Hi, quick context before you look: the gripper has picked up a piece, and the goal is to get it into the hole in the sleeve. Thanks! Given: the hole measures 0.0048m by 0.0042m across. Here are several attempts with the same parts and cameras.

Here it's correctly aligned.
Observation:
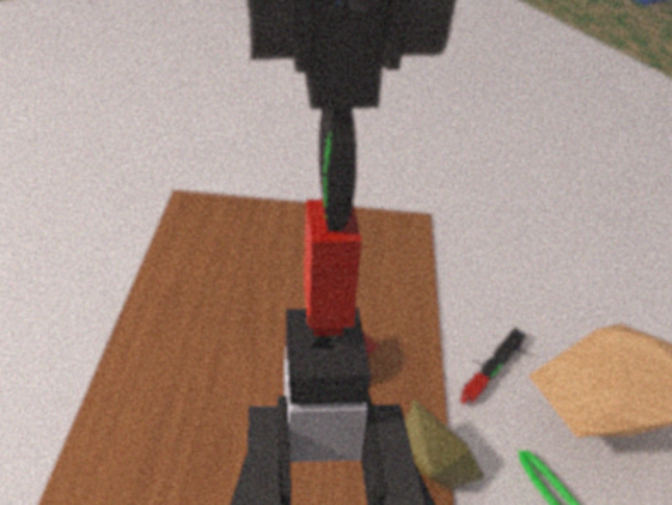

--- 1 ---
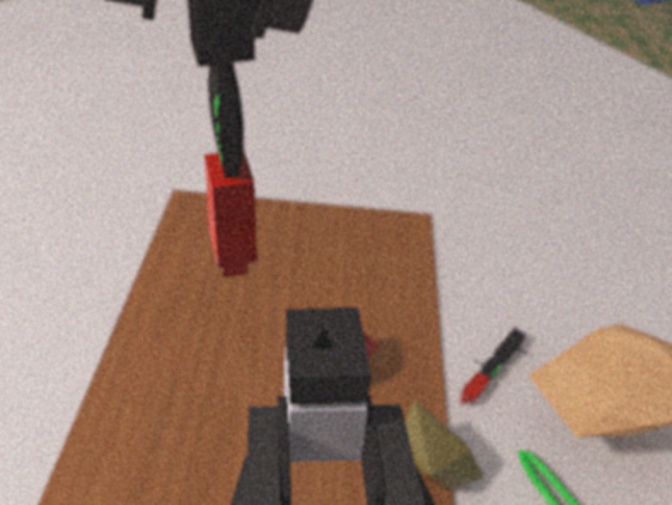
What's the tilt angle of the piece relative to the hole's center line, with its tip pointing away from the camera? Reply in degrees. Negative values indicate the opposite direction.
0.0
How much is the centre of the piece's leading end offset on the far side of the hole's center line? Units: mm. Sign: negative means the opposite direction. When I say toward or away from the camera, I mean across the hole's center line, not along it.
13.2
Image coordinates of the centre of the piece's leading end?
[234, 271]
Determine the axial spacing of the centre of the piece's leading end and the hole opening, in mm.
0.9 mm
